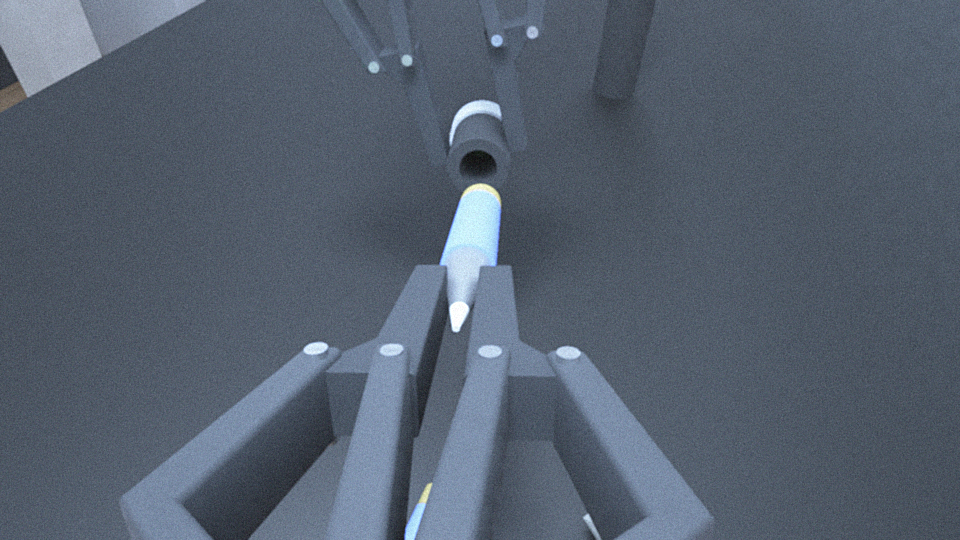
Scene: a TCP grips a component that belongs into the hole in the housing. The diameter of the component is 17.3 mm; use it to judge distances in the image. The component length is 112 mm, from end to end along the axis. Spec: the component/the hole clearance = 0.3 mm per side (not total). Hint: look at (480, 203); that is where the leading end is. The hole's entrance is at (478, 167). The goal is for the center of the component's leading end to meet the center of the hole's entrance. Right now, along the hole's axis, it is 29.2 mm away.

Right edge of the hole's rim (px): (497, 169)
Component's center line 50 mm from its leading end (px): (473, 242)
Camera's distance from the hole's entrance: 27.1 cm
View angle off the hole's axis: 24 degrees
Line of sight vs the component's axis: 16 degrees
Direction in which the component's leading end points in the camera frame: [0.06, -0.38, 0.92]
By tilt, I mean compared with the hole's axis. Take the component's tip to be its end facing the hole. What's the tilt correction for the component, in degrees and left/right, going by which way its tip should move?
2° left
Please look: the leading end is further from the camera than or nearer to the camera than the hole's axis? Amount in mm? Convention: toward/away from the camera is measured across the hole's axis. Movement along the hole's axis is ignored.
Further, 3 mm
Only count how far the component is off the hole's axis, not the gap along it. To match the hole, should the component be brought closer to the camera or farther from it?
Closer
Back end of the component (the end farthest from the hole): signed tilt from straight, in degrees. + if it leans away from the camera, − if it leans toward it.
-11°
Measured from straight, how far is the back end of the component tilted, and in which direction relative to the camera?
11°, toward the camera
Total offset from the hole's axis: 4 mm
